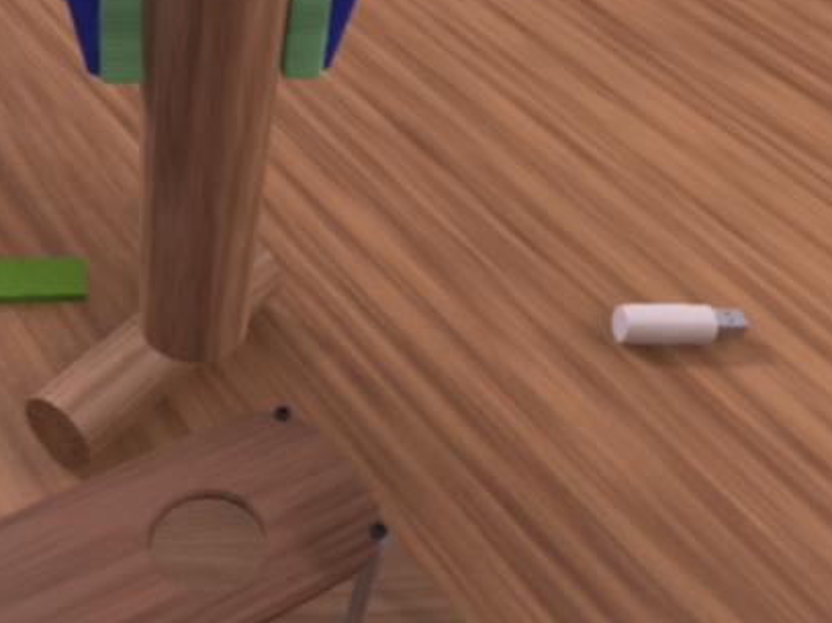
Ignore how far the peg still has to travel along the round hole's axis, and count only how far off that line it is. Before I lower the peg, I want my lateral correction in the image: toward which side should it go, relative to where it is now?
The right.
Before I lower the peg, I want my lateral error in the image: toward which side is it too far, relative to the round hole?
The left.
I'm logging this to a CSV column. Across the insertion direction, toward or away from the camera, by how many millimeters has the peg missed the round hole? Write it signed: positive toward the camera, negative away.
-35.2
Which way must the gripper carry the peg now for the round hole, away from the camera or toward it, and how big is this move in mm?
Toward the camera, 35.2 mm.
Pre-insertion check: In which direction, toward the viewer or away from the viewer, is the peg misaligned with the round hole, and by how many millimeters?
Away from the viewer, 35.2 mm
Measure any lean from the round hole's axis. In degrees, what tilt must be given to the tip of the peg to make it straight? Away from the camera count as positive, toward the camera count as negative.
-4°
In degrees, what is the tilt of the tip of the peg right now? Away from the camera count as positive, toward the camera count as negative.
+4°
